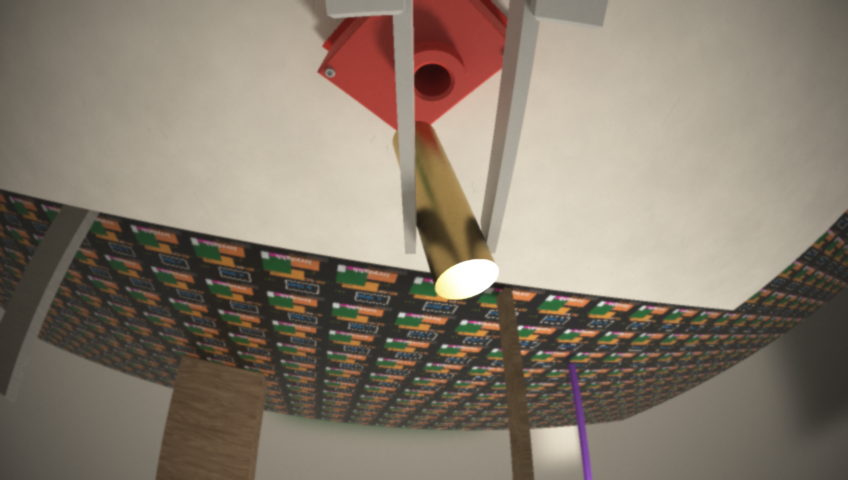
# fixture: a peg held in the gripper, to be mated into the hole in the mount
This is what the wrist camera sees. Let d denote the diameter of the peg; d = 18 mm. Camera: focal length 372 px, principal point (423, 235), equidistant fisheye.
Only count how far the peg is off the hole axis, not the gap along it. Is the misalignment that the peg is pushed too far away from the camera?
Yes
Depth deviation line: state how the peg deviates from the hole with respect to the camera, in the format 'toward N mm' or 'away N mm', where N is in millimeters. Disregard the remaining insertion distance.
away 5.6 mm
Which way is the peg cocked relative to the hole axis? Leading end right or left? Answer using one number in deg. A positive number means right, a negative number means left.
-13
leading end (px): (414, 140)
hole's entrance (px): (432, 81)
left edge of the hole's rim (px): (413, 81)
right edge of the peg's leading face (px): (436, 137)
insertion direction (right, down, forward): [0.00, -0.77, 0.64]
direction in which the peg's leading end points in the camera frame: [-0.23, -0.73, 0.64]
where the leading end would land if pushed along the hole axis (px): (416, 92)
